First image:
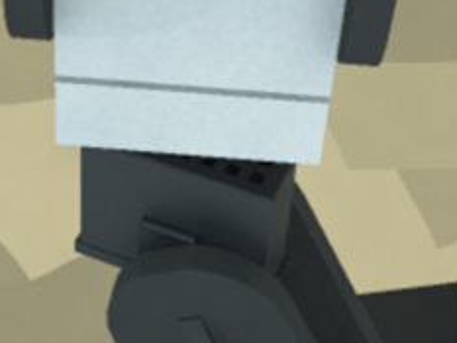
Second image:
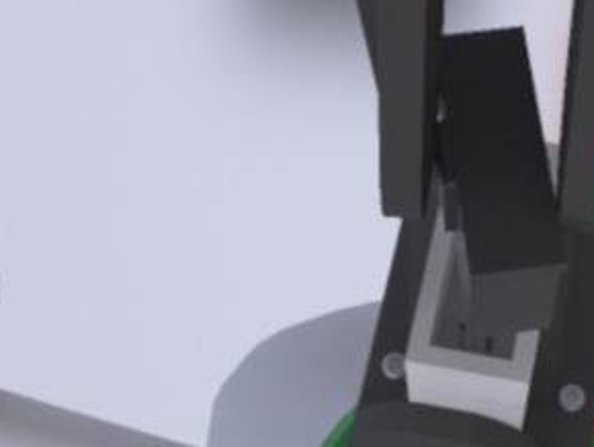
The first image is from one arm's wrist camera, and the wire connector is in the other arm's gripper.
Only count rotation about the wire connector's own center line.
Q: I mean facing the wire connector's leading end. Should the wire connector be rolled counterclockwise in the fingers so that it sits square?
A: yes
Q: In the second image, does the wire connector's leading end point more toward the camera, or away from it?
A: away
